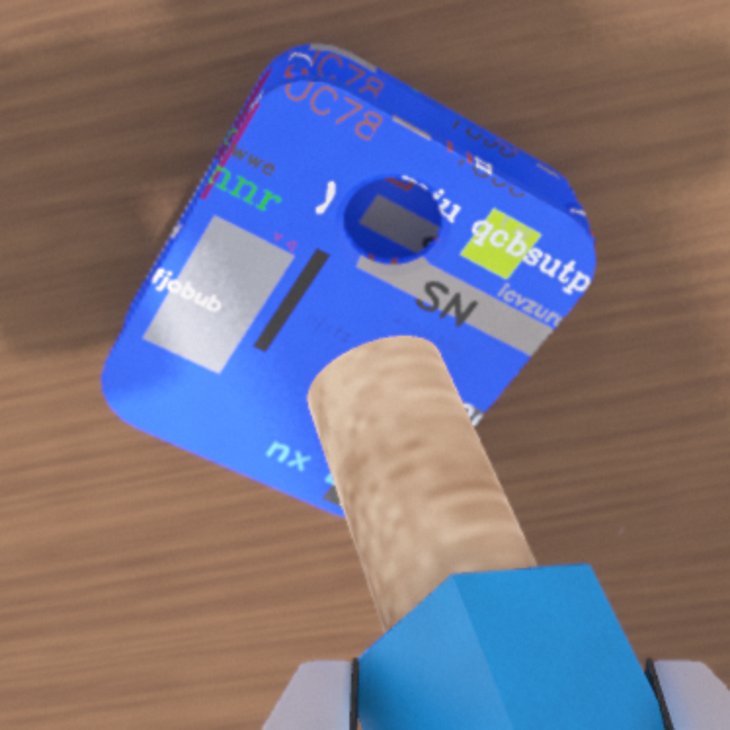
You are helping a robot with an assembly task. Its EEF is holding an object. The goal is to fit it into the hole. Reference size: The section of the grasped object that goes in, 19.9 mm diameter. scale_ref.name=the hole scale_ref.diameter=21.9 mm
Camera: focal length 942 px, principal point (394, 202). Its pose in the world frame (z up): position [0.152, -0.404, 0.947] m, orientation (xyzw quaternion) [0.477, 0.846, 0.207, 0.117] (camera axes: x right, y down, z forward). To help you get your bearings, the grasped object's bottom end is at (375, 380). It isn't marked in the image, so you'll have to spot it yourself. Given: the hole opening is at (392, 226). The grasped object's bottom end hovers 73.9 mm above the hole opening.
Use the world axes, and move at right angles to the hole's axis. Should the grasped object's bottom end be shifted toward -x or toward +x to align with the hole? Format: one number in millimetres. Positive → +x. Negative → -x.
+12.4
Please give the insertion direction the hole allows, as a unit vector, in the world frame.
[0.00, 0.00, -1.00]
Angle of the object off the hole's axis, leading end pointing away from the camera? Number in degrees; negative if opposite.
-19
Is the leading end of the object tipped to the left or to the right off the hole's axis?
Left
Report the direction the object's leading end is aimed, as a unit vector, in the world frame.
[-0.10, -0.45, -0.89]
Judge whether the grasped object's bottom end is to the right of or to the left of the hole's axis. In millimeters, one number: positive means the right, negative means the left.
-2.6
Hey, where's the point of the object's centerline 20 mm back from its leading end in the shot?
(425, 507)
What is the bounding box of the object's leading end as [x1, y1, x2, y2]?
[307, 335, 440, 421]
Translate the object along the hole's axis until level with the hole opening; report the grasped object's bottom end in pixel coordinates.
(381, 160)
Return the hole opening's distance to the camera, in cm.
20.6 cm
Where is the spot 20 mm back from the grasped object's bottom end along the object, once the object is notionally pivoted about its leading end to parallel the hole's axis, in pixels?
(372, 483)
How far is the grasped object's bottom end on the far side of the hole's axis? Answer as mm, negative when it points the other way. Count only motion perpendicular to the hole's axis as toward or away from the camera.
-15.9
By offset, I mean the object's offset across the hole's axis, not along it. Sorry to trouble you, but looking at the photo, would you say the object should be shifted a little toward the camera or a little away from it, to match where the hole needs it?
away
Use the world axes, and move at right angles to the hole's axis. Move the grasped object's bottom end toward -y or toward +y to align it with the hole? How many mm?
10.3 mm +y
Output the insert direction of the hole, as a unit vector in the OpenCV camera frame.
[0.00, -0.46, 0.89]
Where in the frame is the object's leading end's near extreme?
(383, 338)
